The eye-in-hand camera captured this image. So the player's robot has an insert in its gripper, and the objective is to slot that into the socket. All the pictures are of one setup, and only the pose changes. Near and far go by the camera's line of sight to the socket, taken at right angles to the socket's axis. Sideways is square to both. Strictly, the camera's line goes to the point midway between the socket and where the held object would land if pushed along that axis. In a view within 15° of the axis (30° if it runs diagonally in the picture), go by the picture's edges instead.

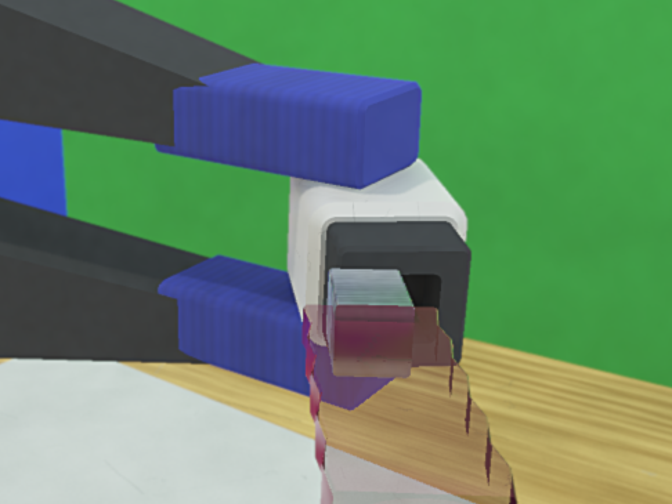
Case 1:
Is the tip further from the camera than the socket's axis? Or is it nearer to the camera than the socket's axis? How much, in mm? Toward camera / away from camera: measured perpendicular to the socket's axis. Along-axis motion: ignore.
nearer, 4.3 mm
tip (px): (362, 301)
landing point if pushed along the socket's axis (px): (353, 281)

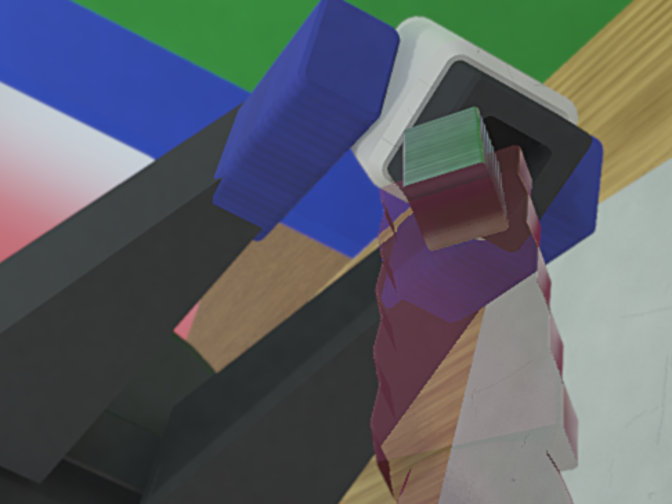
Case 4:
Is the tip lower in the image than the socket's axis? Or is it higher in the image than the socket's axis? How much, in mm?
higher, 2.7 mm
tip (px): (451, 148)
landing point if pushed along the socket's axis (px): (437, 134)

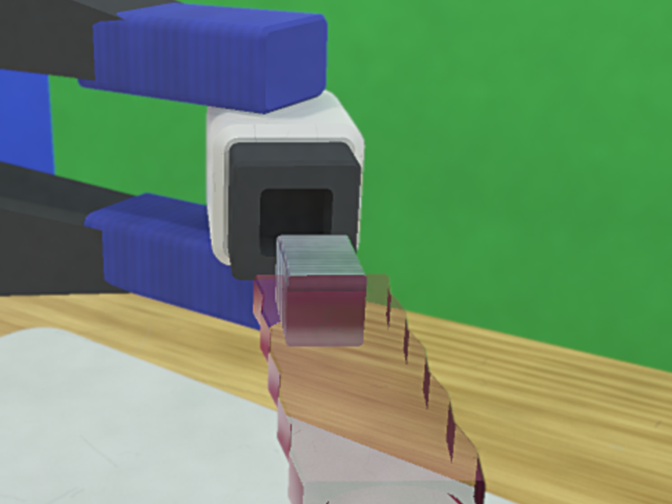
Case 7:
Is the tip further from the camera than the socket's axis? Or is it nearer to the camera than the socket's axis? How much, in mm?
0.0 mm
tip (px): (311, 267)
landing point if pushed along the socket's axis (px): (295, 222)

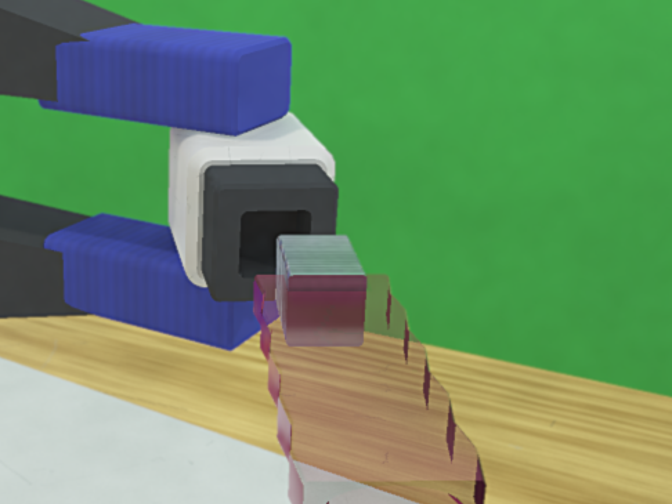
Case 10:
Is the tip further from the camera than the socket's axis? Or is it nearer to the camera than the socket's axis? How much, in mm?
nearer, 1.5 mm
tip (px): (311, 267)
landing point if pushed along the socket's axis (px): (282, 222)
